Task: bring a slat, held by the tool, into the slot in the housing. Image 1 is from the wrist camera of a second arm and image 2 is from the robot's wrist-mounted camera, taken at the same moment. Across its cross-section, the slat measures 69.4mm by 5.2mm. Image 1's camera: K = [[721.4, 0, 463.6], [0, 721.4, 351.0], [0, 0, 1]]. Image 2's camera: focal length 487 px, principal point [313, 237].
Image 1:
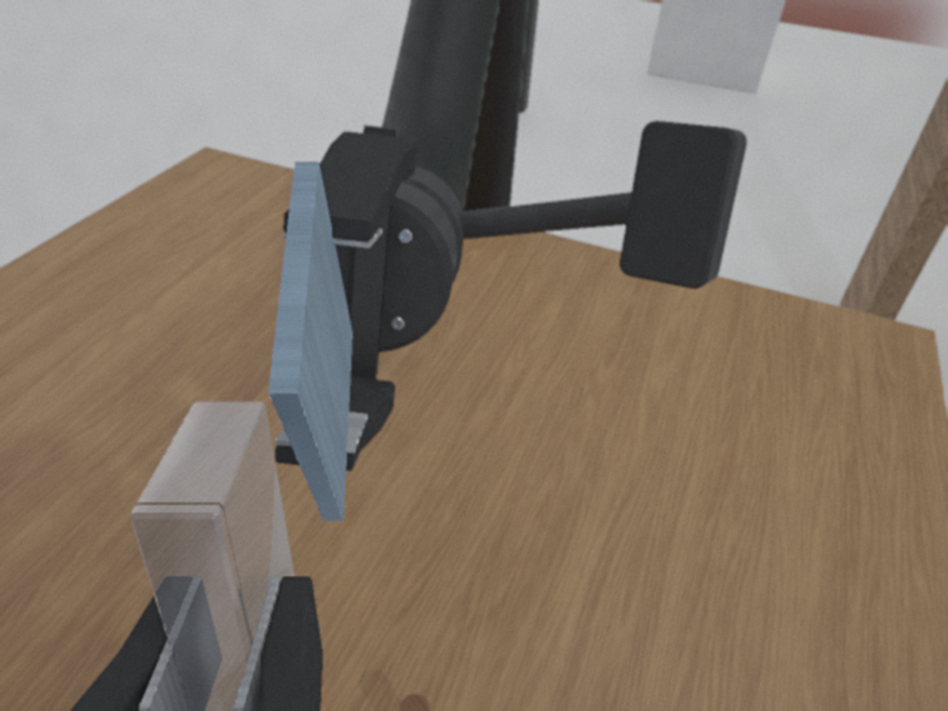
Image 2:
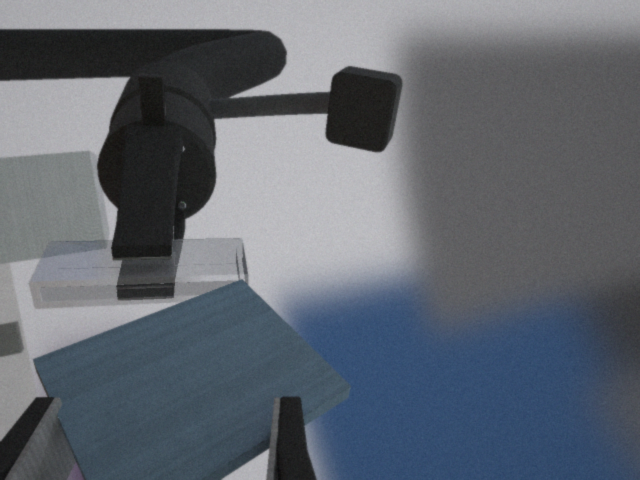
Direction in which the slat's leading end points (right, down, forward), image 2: [-0.63, -0.48, 0.61]
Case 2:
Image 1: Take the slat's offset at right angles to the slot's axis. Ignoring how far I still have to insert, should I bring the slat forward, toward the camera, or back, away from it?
I should bring it back.
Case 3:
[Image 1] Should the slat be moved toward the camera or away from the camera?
away from the camera
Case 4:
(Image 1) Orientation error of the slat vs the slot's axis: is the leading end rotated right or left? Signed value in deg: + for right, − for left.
11
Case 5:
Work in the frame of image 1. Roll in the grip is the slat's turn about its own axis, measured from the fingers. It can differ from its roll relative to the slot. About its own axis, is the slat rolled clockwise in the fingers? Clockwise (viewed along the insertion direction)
Yes
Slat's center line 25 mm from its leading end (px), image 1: [320, 371]
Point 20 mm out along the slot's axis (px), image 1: [283, 495]
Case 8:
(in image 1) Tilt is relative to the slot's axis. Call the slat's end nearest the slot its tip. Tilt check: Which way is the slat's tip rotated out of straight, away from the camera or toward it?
The tip is rotated 26° away from the camera.
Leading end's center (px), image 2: [151, 319]
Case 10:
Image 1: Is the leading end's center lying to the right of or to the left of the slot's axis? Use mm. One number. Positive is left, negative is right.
-4.5
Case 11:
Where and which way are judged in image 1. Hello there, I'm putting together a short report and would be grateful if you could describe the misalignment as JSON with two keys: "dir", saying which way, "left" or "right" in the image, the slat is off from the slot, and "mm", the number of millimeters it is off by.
{"dir": "right", "mm": 4.5}
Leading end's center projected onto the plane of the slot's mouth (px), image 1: [290, 549]
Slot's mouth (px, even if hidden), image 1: [261, 565]
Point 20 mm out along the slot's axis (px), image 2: [140, 326]
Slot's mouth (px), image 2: [145, 291]
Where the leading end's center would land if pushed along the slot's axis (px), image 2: [155, 276]
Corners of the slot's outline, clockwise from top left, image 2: [39, 288], [240, 280], [240, 293], [42, 302]
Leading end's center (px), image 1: [312, 469]
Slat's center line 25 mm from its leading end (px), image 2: [187, 368]
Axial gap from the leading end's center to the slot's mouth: 23.8 mm
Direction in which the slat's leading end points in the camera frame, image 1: [0.04, 0.85, -0.53]
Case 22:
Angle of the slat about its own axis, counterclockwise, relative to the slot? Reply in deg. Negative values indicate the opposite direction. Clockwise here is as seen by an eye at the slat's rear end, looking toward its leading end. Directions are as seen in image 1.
1
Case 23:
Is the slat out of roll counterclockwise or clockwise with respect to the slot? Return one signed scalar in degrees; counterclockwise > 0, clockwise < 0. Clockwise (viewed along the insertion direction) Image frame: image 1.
1
